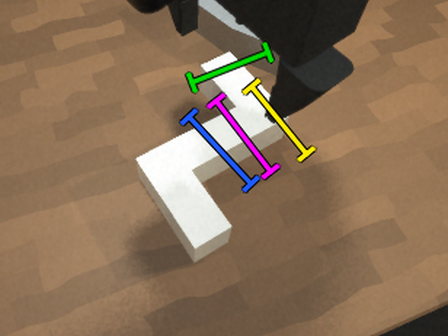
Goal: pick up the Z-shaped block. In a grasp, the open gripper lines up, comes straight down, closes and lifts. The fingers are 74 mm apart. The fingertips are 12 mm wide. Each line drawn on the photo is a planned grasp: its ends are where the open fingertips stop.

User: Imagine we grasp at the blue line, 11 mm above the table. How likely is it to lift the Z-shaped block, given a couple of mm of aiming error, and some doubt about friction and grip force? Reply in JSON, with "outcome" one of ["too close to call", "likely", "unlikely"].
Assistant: {"outcome": "likely"}
